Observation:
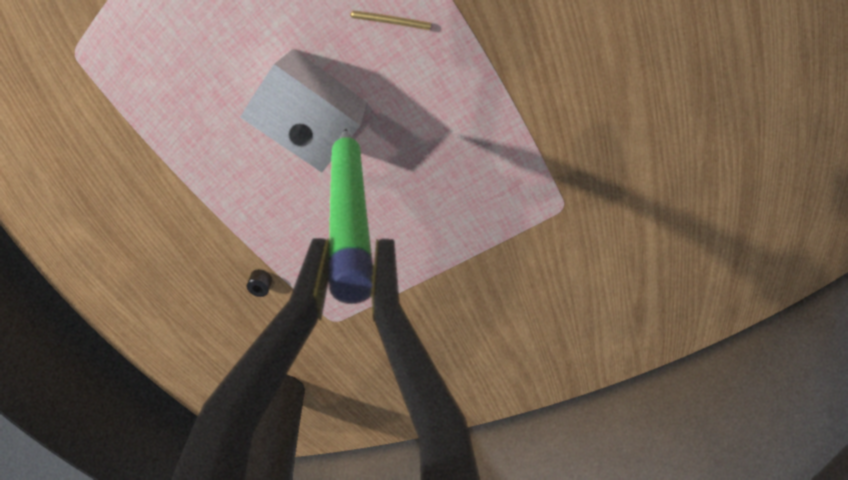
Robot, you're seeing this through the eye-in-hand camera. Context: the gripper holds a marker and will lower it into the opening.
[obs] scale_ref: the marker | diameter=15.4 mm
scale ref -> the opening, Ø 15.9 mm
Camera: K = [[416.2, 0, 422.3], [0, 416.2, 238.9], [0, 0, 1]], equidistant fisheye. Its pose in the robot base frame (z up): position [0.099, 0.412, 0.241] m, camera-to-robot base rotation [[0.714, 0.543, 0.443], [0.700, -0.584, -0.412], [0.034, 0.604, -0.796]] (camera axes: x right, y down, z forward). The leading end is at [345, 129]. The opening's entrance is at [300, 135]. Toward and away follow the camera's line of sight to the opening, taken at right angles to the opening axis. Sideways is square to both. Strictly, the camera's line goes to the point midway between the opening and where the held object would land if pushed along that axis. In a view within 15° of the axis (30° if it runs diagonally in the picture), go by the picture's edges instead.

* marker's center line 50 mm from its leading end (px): [346, 167]
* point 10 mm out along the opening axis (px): [297, 141]
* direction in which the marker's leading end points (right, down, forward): [-0.17, -0.60, 0.78]
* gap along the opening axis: 9.0 mm
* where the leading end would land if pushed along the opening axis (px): [347, 124]
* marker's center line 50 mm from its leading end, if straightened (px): [333, 167]
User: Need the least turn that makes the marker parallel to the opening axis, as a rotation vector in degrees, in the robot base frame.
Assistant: [5, -6, 0]
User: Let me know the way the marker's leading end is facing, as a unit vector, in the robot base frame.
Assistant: [-0.10, -0.09, -0.99]
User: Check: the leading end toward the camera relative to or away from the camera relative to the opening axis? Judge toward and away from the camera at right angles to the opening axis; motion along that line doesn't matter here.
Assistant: toward
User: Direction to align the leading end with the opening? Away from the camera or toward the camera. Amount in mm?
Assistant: away, 20.1 mm
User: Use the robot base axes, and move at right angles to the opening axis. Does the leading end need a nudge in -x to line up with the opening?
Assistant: yes
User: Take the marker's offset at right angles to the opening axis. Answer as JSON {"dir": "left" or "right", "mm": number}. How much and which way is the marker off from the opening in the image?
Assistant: {"dir": "right", "mm": 24.1}
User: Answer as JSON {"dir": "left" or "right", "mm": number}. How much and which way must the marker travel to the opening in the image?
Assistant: {"dir": "left", "mm": 24.1}
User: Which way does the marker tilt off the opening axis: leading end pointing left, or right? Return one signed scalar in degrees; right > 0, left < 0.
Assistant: -7
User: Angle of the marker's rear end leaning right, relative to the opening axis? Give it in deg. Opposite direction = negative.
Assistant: +7
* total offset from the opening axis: 31.3 mm
